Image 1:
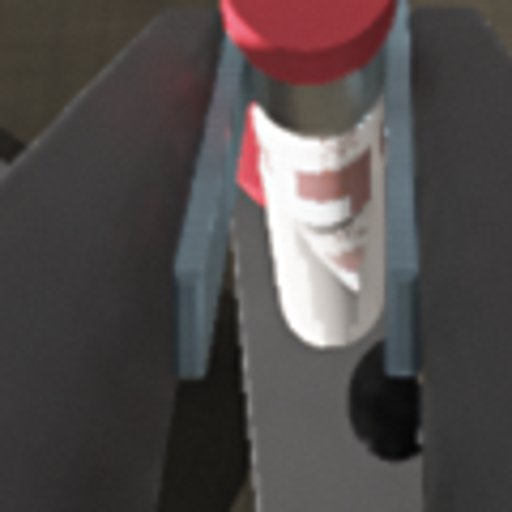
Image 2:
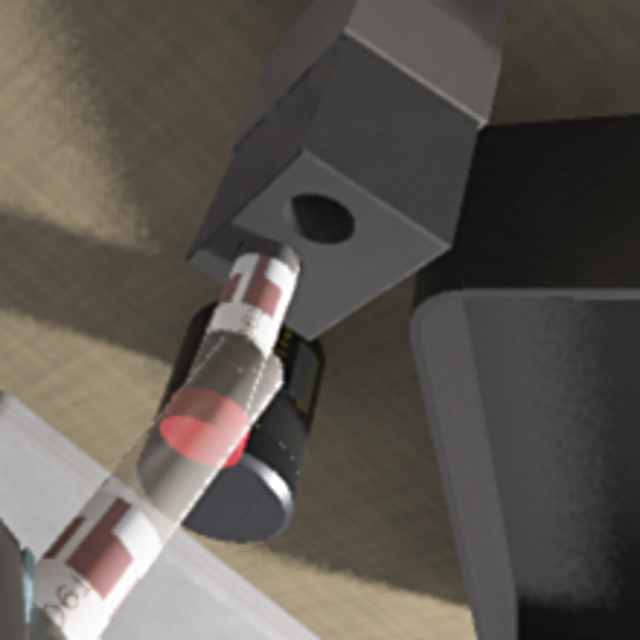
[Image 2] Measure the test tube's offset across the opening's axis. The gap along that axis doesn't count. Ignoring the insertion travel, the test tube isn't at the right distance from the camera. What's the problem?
It's too far from the camera.

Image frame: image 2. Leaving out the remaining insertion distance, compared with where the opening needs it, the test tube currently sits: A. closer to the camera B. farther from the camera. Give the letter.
B

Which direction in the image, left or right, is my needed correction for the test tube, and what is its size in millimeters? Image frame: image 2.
Right, 2.5 mm

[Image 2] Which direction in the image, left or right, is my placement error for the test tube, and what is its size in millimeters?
Left, 2.5 mm

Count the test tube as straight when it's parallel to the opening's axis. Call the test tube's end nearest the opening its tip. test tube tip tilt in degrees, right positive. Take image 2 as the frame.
13

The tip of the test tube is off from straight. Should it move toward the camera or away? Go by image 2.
toward
